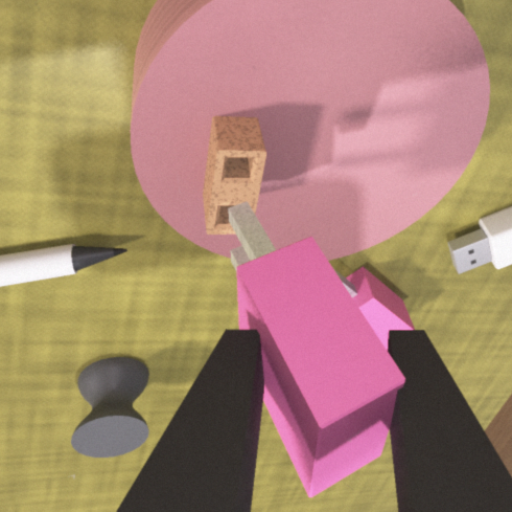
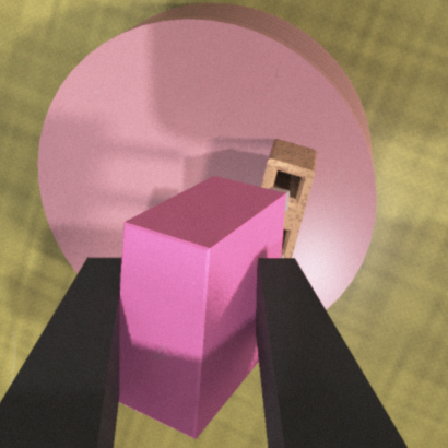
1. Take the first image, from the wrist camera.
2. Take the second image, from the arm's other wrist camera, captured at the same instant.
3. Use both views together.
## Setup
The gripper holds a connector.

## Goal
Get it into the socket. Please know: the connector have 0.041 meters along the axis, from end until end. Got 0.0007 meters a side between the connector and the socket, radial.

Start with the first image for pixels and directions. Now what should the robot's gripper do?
Tilt the connector's back end 16° left and 8° closer to the camera, pivoting on its tip. Turn it 10° clockwise, as seen from its back end. Shift the connector 1 mm right and 1 mm closer to the camera. Then push it straight in.
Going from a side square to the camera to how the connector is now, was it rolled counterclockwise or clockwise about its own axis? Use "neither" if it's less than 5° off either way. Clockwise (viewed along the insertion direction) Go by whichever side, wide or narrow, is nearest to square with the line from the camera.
Clockwise
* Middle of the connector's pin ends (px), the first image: (238,232)
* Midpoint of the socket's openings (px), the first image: (235,194)
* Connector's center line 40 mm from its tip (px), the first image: (350,435)
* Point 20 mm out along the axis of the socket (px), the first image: (248,272)
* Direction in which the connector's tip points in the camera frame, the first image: [-0.49, -0.59, 0.65]
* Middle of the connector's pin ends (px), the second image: (277,229)
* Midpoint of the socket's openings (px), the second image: (279,212)
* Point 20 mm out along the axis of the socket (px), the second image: (267,266)
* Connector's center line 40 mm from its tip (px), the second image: (162,324)
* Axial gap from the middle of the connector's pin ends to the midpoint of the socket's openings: 9 mm
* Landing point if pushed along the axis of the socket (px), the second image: (281,207)
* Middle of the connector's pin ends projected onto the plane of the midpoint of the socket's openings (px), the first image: (233,199)
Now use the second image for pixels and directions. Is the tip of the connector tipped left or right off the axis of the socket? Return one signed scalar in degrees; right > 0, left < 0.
17
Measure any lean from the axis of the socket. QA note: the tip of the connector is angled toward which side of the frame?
Right
